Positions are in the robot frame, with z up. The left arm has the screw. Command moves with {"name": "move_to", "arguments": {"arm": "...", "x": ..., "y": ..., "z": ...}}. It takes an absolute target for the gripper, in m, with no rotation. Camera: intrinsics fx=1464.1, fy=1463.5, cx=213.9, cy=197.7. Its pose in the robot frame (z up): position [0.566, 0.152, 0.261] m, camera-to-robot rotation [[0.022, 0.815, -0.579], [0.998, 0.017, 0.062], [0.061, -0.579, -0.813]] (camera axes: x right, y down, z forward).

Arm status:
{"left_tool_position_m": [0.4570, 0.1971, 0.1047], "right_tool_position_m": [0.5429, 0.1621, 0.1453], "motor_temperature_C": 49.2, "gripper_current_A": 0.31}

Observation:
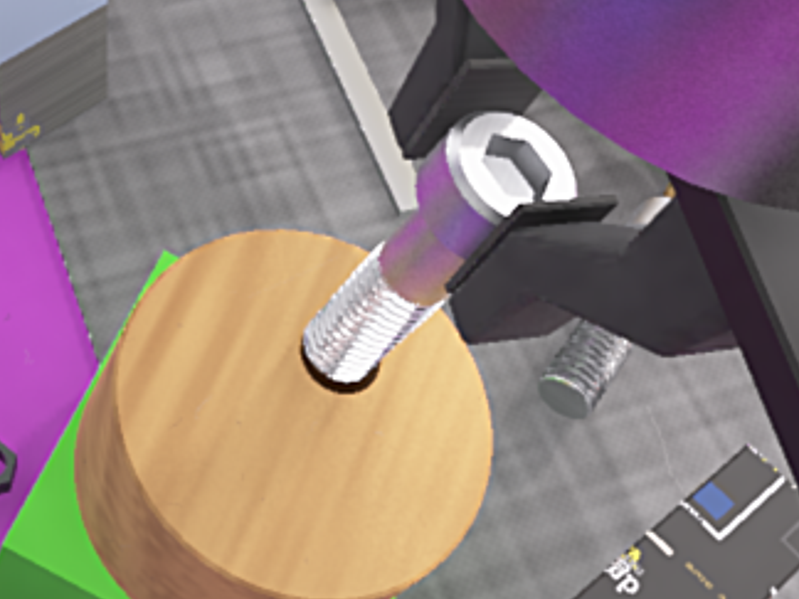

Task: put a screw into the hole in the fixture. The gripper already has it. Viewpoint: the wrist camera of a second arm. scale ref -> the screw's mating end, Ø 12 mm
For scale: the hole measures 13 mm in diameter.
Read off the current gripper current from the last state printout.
0.31 A
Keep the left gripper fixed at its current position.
{"name": "move_to", "arguments": {"arm": "left", "x": 0.4570, "y": 0.1971, "z": 0.1047}}
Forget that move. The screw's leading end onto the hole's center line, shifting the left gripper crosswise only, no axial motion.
{"name": "move_to", "arguments": {"arm": "left", "x": 0.4578, "y": 0.1977, "z": 0.1045}}
